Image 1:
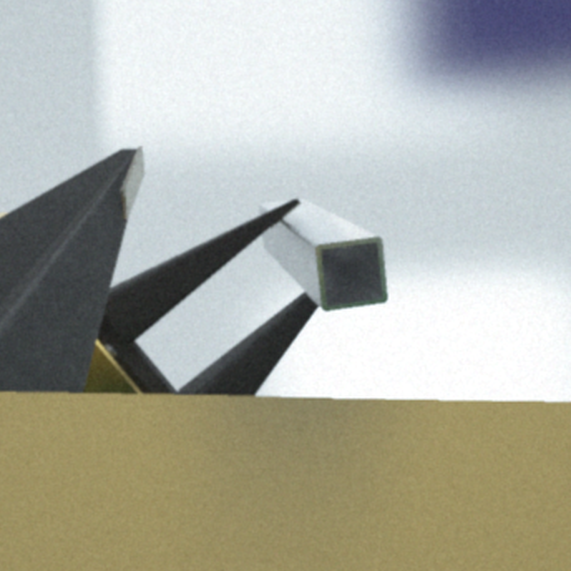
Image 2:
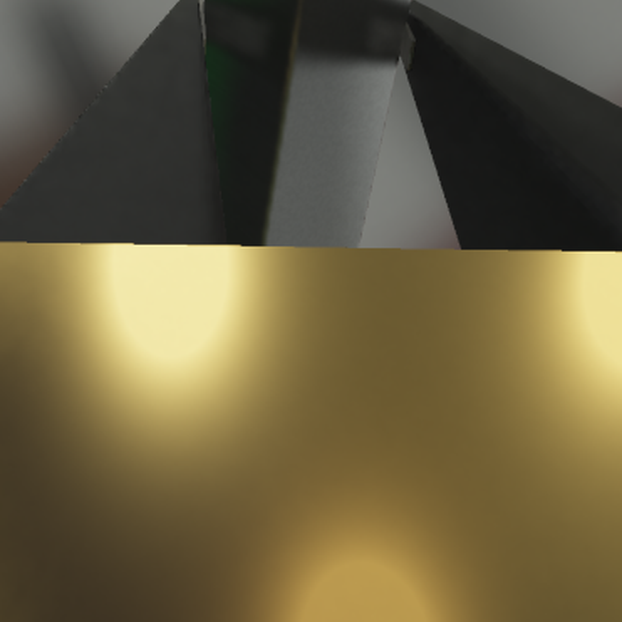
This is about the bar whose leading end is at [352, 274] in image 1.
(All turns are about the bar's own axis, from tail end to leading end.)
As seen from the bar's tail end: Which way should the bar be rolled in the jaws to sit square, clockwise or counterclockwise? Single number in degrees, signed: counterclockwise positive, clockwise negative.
-32
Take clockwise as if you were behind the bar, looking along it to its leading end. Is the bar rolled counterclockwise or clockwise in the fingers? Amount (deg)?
32 degrees counterclockwise
